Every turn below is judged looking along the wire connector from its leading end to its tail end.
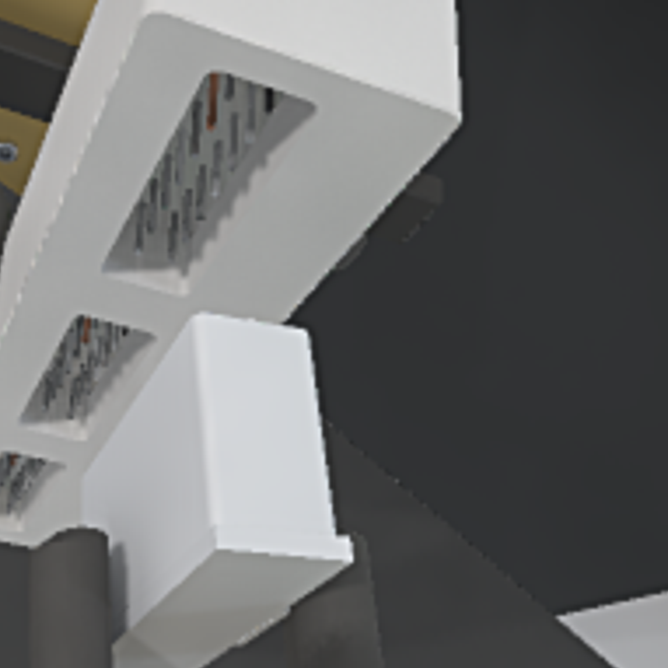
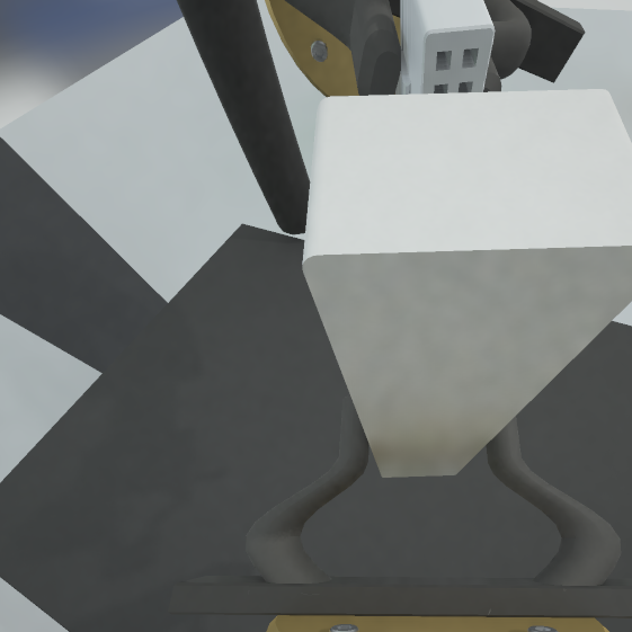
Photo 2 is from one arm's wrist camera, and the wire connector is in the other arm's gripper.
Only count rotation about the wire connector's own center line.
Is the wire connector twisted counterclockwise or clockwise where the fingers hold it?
counterclockwise
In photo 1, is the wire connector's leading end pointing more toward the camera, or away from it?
away
